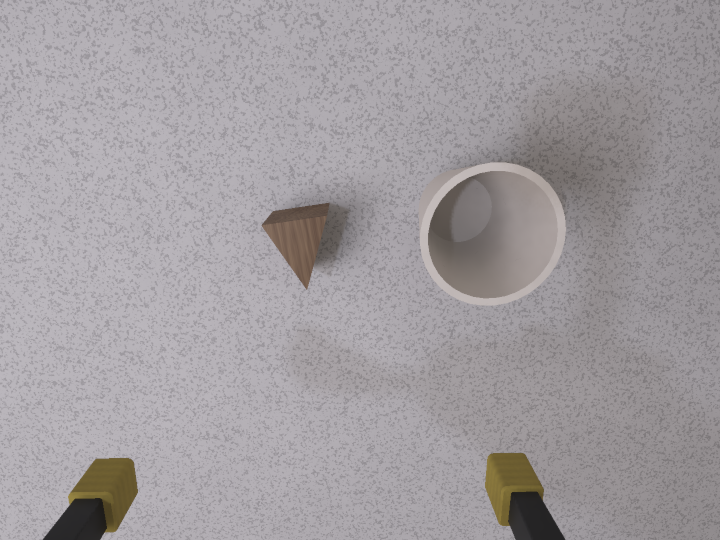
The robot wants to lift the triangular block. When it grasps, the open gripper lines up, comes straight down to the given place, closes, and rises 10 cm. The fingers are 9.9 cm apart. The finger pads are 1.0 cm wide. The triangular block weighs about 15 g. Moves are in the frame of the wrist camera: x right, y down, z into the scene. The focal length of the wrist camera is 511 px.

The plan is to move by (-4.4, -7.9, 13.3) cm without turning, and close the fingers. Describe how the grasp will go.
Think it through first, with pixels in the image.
Open fingertips: (162, 230) and (344, 230)
Their height above the table: 1.7 cm
Way in: clear.
The fingers overlap it by 2.5 cm from their tips.
Width at the pads: 3.0 cm
Once gripped, the pads press on it head-on.
Weight: about 15 g
Center of mass: (302, 235), 0.3 cm horizontally from the middle of where it's gripped
The pads can hold that.
Answer: It's held firmly, and lifts cleanly.
